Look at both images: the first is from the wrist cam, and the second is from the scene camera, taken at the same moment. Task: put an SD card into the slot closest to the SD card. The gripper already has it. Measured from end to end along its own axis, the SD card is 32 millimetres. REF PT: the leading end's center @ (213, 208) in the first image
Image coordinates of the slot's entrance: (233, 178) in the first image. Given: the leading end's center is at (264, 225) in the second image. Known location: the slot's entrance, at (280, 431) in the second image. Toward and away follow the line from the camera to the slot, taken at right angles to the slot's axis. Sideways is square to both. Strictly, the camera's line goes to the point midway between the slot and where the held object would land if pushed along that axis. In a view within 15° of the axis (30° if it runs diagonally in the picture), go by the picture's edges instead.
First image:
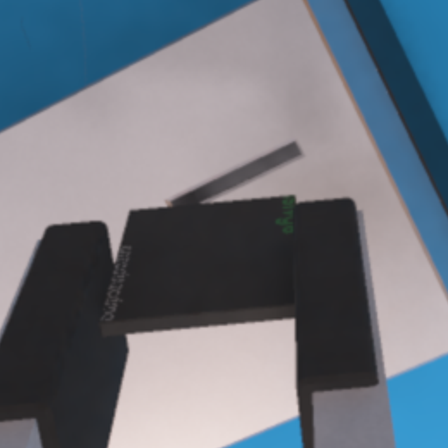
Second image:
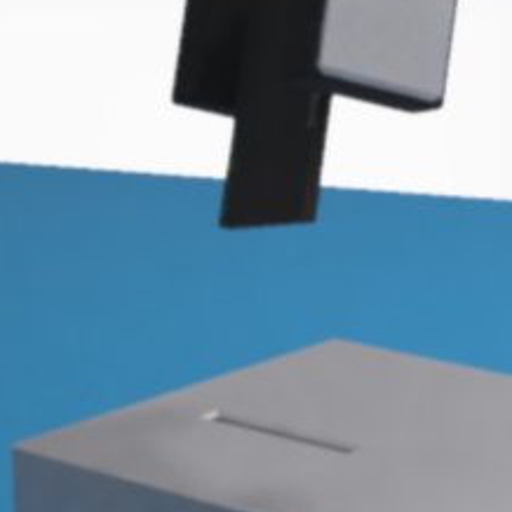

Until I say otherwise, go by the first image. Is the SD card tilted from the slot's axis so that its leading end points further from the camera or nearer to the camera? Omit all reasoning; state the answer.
further
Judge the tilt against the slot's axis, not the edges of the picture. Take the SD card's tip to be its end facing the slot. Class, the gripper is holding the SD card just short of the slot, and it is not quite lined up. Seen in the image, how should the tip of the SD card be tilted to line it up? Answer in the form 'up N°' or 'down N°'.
down 20°
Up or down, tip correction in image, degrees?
Down 20°
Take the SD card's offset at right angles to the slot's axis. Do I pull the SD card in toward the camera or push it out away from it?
Push it out away from the camera, 4.2 mm.
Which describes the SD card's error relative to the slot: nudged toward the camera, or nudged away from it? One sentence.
It's nudged toward the camera.
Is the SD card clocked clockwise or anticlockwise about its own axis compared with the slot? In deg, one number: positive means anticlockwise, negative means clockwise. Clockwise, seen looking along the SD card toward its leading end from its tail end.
-23
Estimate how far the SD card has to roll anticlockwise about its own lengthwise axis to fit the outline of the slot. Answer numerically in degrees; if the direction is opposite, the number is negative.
23
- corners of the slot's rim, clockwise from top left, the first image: (168, 201), (294, 141), (300, 154), (175, 214)
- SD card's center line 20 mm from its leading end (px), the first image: (205, 273)
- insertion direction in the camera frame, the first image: [0.19, -0.14, 0.97]
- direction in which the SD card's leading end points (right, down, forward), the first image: [-0.05, -0.39, 0.92]
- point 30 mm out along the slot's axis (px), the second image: (278, 209)
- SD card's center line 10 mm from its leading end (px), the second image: (275, 151)
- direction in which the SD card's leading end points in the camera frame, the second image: [-0.13, 0.99, -0.10]
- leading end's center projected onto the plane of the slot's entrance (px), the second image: (266, 421)
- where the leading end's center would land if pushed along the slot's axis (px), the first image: (262, 180)
